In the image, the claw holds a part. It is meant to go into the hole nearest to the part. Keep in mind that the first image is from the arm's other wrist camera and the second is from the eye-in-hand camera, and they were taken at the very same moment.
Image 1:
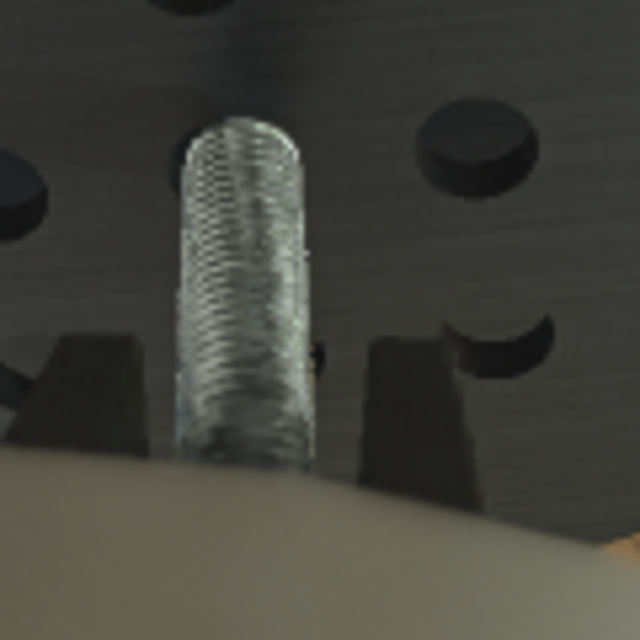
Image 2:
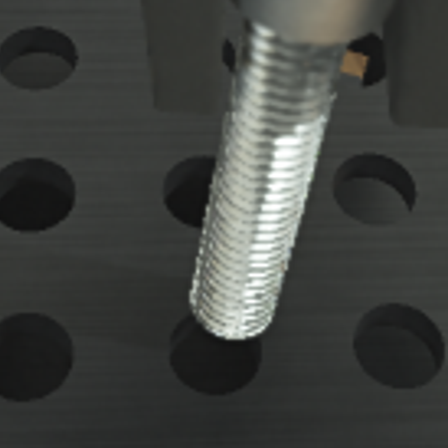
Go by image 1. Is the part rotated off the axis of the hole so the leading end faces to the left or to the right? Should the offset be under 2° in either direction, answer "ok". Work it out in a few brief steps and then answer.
Leading end at [242, 166]
30 mm back along its center line: [244, 442]
If it were straight, that would be at [217, 477]
The difference has a component of 24.0 px to the right
At about 17.62 px/mm, that's 24.0 / 17.62 = 1.4 mm
Its rear end leans asin(1.4 / 30) = 3° that way, so its leading end points to the left
Answer: Left

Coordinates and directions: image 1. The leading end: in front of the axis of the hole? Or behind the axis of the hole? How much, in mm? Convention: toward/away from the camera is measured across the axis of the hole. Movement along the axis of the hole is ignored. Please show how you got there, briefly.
Image 1: leading end at [242, 166], hole at [229, 172]
Image 2: leading end at [232, 303], hole at [215, 350]
Let g be the gap along the axis, d the offset away from image 1's camera, and s the offset to the right in image 1
s ≈ 0.8 mm
In image 1 it looks -0.5 mm out along the axis: 0.6 g + 0.8 d = -0.5
In image 2 it looks 4.3 mm out along the axis: 0.45 g - 0.89 d - 0.04 s = 4.3
Solving: g = 3.4 mm, d = -3.2 mm
Answer: In front, 3.2 mm

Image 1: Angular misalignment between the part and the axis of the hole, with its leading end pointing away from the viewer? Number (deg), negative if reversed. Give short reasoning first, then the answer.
If it were straight, the part would be seen about 37° from end-on
It's seen about 31° from end-on
Its rear end leans 37 - 31 = 6° toward the viewer, so its leading end points away from the viewer
Answer: 6

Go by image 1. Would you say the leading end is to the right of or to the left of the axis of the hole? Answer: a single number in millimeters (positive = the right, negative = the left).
0.8

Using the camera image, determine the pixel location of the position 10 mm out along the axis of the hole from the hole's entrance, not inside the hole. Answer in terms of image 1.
[222, 262]

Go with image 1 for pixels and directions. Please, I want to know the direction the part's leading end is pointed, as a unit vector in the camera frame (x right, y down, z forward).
[-0.07, -0.58, 0.81]

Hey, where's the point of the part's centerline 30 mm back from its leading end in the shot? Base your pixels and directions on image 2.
[284, 82]

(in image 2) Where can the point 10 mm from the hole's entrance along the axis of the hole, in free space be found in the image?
[222, 296]

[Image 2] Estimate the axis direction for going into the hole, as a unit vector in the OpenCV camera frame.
[-0.08, 0.66, 0.75]

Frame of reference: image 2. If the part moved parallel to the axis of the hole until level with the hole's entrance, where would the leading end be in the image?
[229, 321]

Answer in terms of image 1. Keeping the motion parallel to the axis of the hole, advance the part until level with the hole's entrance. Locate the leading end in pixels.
[245, 136]

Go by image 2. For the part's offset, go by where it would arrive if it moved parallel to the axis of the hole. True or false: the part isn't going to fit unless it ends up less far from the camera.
True

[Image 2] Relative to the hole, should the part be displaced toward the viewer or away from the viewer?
Toward the viewer
